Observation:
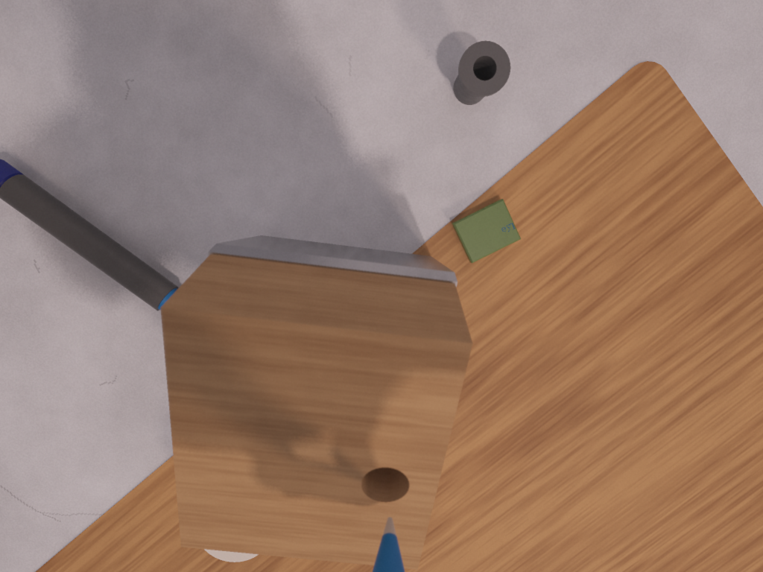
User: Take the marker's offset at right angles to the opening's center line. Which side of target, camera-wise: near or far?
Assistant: Far.
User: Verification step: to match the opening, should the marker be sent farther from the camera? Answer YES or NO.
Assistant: NO
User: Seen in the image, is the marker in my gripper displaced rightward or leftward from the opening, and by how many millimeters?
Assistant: Rightward, 1.3 mm
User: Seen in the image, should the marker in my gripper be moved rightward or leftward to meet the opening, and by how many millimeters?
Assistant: Leftward, 1.3 mm
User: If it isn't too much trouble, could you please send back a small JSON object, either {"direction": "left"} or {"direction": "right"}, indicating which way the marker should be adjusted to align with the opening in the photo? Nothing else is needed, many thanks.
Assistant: {"direction": "left"}
